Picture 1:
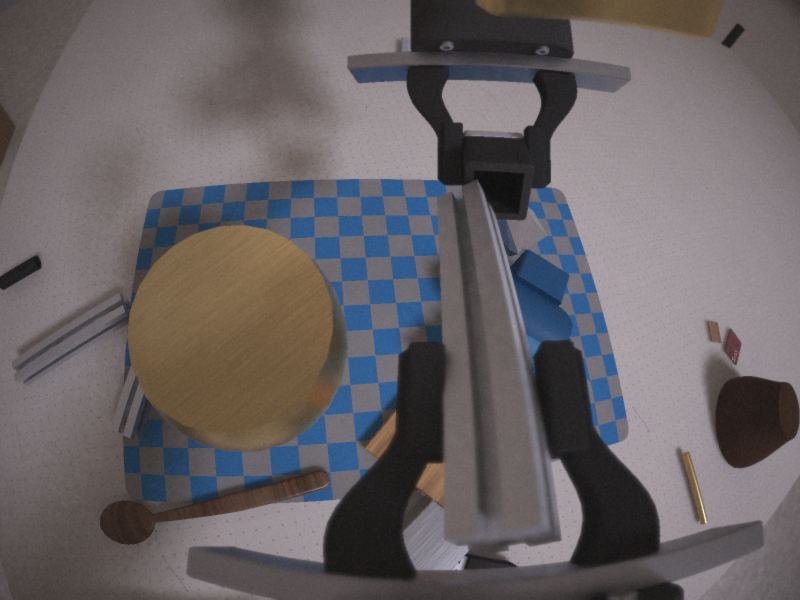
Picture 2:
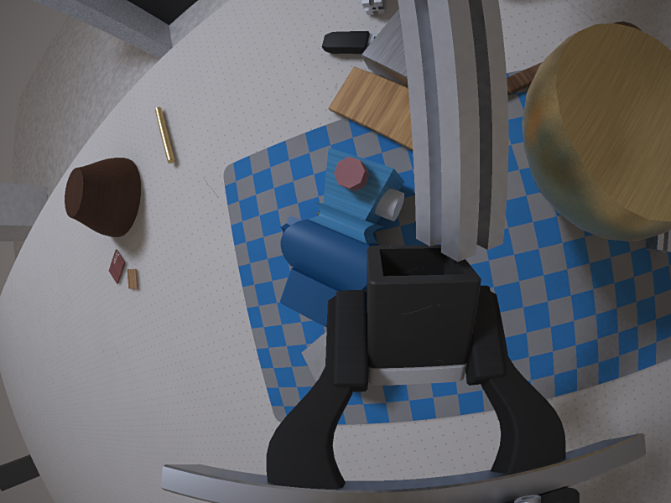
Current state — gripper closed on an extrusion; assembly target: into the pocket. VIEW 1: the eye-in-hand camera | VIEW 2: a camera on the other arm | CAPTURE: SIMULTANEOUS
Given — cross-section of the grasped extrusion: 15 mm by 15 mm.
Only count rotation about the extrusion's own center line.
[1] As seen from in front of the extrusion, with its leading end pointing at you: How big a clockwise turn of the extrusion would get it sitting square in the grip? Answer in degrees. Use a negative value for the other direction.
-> -28
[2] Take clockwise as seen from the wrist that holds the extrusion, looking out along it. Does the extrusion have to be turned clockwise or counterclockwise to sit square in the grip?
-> Clockwise
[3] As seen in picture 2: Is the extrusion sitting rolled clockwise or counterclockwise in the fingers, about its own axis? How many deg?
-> 28° counterclockwise
